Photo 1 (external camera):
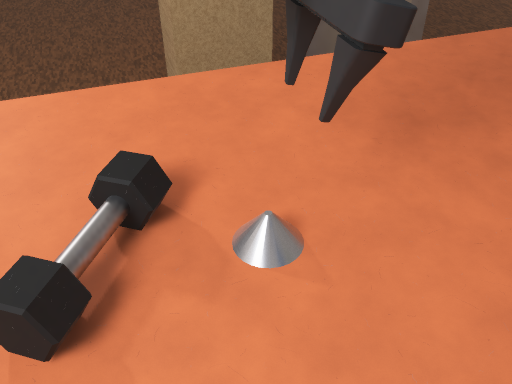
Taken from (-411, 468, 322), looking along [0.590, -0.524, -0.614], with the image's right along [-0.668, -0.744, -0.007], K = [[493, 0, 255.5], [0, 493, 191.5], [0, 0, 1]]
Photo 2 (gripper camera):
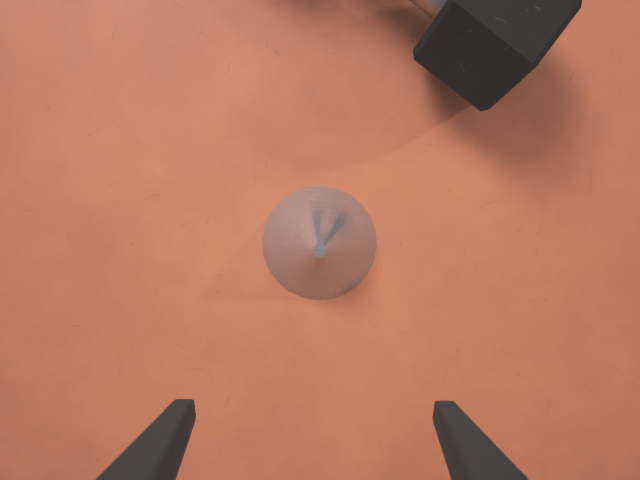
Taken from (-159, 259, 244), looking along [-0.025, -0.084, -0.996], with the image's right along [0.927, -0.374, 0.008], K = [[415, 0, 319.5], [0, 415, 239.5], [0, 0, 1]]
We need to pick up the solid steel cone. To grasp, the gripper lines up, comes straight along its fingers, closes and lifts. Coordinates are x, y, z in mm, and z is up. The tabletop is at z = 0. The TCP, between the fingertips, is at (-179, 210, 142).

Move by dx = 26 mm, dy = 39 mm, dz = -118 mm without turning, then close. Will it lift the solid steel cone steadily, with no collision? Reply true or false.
false

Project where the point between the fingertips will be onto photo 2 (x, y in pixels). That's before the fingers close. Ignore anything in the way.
(333, 216)
